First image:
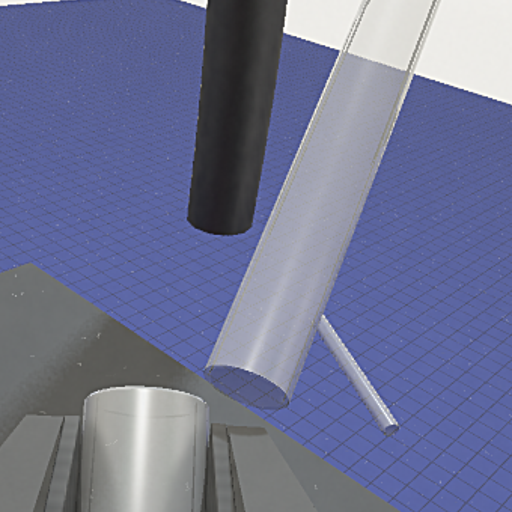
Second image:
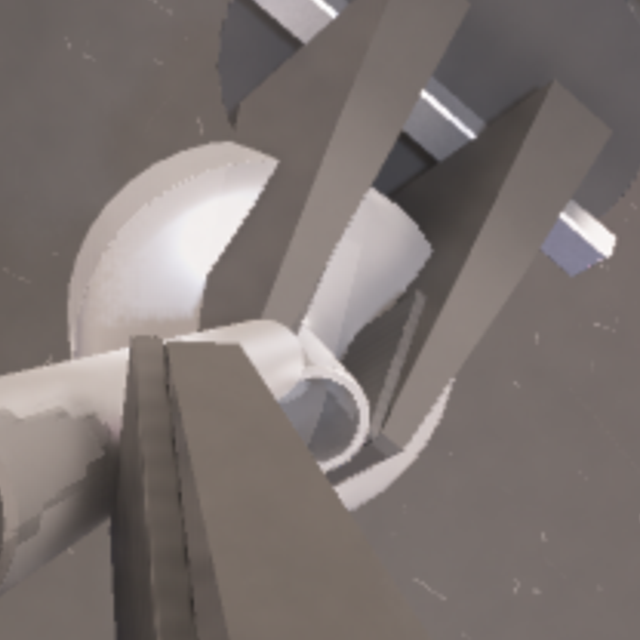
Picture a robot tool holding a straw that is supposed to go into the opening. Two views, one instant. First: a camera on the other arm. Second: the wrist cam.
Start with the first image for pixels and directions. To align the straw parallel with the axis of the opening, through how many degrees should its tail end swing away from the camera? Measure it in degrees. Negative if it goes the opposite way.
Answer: -4
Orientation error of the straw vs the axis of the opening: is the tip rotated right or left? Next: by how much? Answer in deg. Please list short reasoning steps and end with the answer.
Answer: Tip at [245, 388]
50 mm back along its center line: [368, 83]
If it were straight, that would be at [251, 44]
The difference has a component of 121.0 px right
At about 7.15 px/mm, that's 121.0 / 7.15 = 16.9 mm
Its tail end leans asin(16.9 / 50) = 20° that way, so its tip points left
Final answer: 20 degrees left
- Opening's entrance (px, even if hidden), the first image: [146, 403]
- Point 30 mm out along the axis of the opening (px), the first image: [158, 186]
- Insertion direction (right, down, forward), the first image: [-0.04, 0.96, -0.26]
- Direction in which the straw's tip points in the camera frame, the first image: [-0.38, 0.87, -0.30]
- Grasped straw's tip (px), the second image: [262, 360]
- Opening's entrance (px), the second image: [314, 420]
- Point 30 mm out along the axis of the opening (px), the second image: [367, 495]
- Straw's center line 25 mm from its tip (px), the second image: [234, 372]
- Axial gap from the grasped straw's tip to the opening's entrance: 2.0 mm
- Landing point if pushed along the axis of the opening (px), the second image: [259, 356]
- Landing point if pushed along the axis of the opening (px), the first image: [245, 404]
